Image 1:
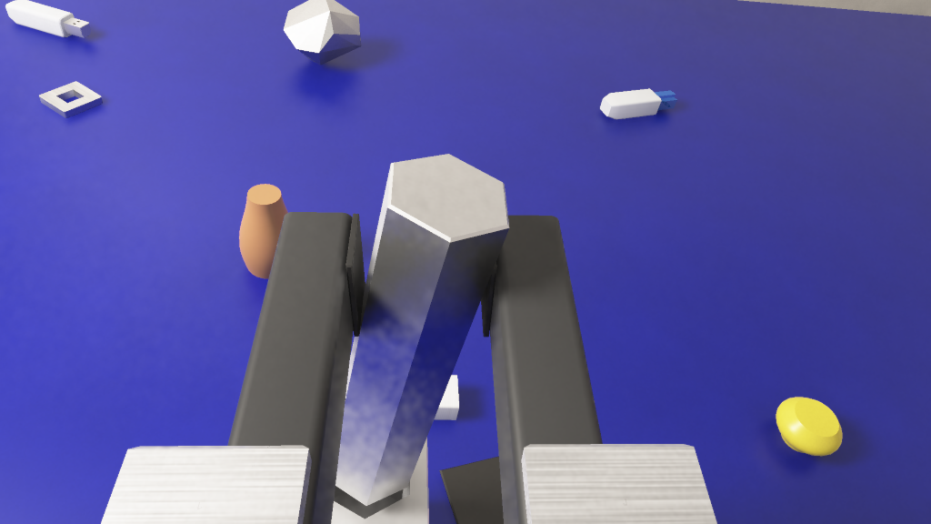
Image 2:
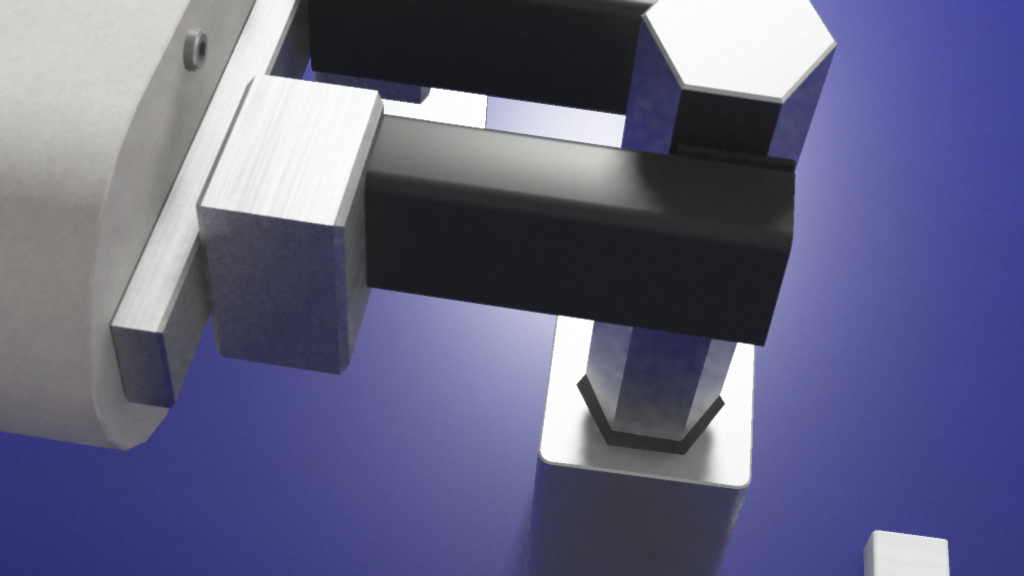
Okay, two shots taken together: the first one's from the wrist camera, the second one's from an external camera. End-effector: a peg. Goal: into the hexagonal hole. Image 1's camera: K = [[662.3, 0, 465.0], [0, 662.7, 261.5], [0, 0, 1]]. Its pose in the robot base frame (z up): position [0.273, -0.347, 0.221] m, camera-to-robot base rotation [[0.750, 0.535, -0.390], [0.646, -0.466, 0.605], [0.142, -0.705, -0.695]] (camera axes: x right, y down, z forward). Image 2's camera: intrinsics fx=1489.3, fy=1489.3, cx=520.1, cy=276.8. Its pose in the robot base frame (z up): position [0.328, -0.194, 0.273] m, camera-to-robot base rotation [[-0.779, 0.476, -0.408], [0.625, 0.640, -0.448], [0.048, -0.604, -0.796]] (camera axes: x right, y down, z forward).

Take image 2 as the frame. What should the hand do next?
Tilt the peg's rear end 6° further from the camera, pivoting on its lower end. Then push it straight in.
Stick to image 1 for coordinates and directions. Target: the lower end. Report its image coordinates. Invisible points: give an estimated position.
(369, 463)
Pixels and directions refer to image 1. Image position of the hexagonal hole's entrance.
(367, 470)
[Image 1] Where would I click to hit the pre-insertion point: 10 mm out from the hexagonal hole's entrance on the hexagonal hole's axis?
(368, 451)
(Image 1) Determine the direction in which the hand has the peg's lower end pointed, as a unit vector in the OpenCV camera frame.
[-0.24, 0.70, 0.68]
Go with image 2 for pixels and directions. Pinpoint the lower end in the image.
(652, 384)
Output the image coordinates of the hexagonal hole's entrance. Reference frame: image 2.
(650, 394)
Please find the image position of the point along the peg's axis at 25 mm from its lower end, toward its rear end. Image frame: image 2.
(670, 311)
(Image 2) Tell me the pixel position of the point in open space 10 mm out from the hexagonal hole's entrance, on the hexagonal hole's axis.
(657, 362)
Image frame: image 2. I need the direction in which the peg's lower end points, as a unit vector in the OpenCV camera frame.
[-0.04, 0.52, 0.85]
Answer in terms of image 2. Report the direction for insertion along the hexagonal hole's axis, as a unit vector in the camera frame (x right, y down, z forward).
[-0.05, 0.60, 0.80]
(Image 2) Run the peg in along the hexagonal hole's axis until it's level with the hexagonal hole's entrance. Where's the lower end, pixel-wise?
(650, 396)
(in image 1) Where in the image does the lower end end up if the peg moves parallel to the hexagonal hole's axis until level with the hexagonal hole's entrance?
(368, 470)
